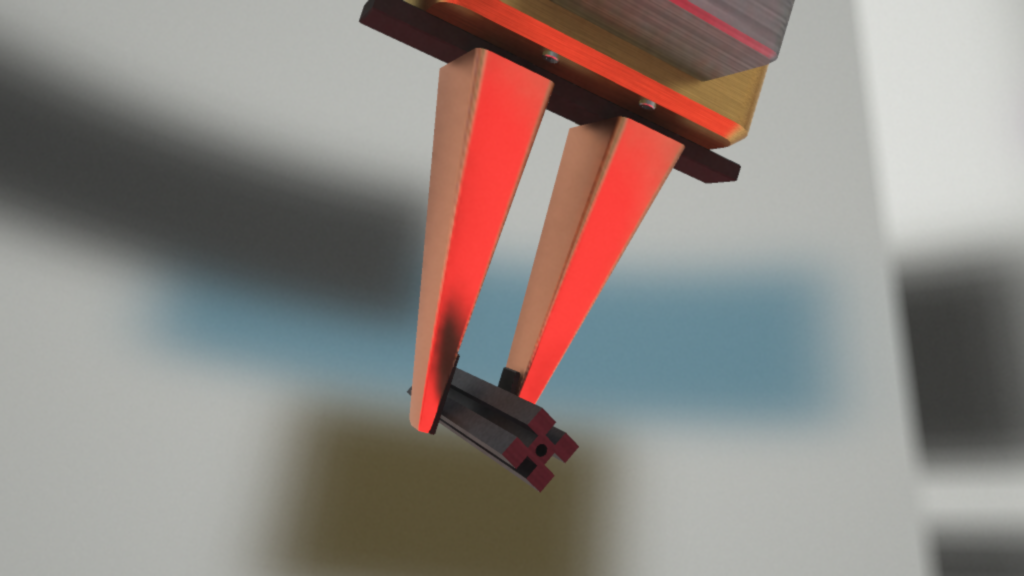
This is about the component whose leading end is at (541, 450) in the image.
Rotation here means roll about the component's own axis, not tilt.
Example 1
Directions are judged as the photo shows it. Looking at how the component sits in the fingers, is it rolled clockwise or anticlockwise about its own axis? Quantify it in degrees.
Clockwise, 27°

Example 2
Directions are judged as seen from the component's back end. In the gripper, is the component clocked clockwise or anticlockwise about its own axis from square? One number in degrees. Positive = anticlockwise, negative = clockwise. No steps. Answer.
27

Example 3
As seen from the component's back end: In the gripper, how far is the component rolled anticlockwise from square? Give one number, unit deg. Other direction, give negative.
27
